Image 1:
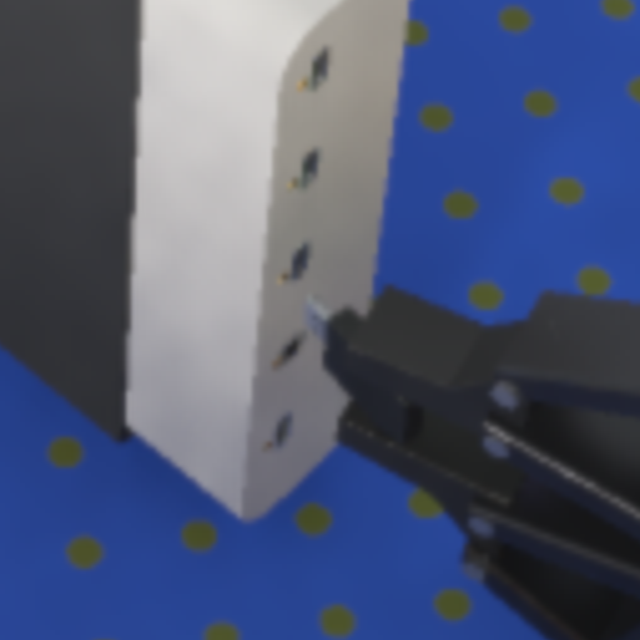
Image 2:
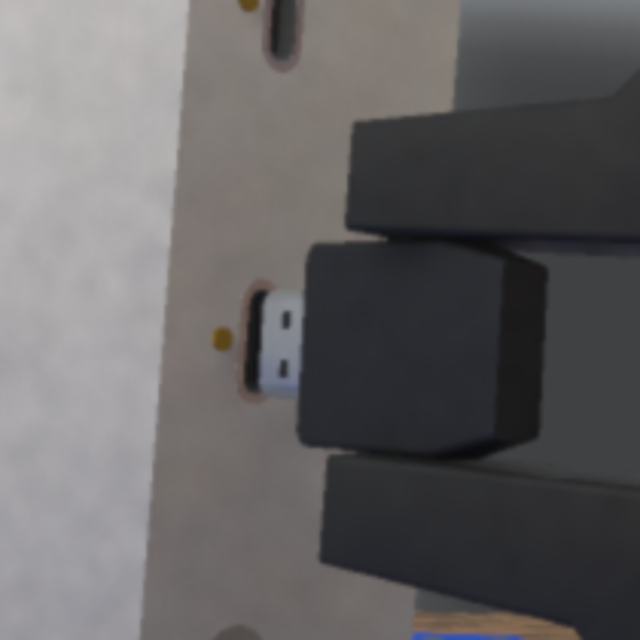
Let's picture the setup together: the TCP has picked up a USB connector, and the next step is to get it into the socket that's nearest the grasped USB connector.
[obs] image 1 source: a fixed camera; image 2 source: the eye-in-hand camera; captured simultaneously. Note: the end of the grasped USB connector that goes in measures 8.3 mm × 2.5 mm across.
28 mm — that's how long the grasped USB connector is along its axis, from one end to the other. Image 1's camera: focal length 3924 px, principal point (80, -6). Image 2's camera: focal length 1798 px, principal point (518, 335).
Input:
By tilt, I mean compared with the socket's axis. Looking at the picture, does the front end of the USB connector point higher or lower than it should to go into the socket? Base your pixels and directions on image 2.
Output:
lower

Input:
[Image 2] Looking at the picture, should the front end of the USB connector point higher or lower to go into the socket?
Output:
higher

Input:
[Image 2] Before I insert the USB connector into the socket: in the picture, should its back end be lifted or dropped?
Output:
Dropped

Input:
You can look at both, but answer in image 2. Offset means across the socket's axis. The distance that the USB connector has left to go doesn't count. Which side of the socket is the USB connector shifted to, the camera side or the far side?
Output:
The camera side, 6.0 mm.

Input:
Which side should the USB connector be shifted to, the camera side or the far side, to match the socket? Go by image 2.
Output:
The far side, 6.0 mm.

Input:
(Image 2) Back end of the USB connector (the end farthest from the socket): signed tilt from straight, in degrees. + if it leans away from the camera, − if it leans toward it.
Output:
-10°

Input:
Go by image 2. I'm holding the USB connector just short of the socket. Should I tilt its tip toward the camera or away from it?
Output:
Toward the camera.

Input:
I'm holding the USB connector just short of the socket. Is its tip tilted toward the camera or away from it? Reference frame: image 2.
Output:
Away from the camera.
